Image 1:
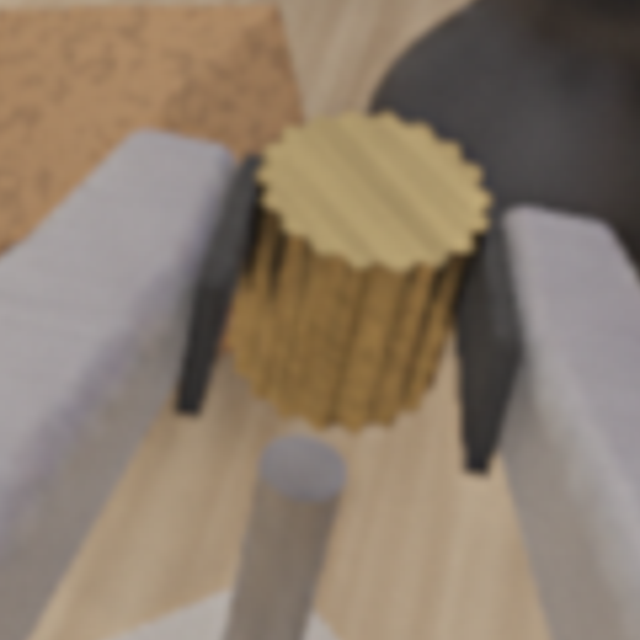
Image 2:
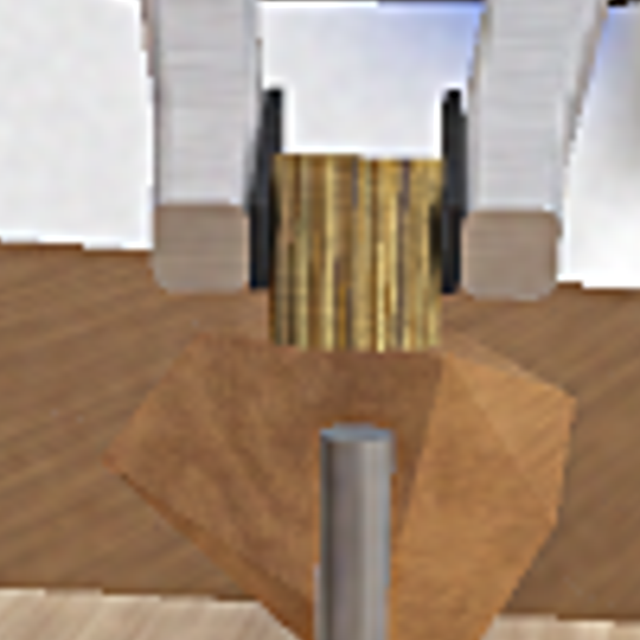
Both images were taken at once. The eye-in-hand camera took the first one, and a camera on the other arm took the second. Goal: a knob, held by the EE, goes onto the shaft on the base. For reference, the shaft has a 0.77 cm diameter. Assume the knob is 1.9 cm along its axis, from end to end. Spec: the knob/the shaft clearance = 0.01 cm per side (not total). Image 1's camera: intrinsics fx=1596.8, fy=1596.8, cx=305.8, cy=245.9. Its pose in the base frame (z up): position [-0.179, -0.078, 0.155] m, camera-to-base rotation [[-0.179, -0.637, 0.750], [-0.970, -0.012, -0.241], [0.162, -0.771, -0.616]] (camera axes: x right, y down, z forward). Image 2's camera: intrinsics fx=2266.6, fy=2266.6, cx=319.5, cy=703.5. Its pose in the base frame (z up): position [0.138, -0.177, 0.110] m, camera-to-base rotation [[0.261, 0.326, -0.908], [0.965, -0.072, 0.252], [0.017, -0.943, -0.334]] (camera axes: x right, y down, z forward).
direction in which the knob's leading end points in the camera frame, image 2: [-0.02, 0.97, 0.24]
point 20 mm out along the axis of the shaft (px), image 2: (361, 242)
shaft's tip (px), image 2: (356, 433)
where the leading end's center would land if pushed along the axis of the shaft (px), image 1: (313, 438)
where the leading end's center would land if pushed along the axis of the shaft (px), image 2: (351, 441)
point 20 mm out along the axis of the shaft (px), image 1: (345, 290)
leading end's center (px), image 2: (353, 342)
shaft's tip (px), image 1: (303, 467)
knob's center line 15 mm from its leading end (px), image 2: (357, 192)
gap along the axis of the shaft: 10.3 mm
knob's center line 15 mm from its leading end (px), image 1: (366, 221)
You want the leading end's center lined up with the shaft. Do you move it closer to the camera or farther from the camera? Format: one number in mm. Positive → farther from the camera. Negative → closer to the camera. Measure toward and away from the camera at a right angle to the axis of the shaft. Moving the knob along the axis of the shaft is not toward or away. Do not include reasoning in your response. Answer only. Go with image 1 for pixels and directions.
-3.7
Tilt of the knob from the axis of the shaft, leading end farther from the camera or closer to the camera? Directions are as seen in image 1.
farther
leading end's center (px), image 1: (334, 351)
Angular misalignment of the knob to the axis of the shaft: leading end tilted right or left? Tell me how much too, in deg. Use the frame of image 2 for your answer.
0°
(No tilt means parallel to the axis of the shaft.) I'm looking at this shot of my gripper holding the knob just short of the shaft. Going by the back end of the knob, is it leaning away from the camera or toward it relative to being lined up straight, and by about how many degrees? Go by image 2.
Away from the camera, 5°
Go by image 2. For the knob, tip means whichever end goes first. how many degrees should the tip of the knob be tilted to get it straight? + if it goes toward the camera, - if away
-5°
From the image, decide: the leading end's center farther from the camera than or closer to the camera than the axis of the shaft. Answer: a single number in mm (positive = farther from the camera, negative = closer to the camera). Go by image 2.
-3.7
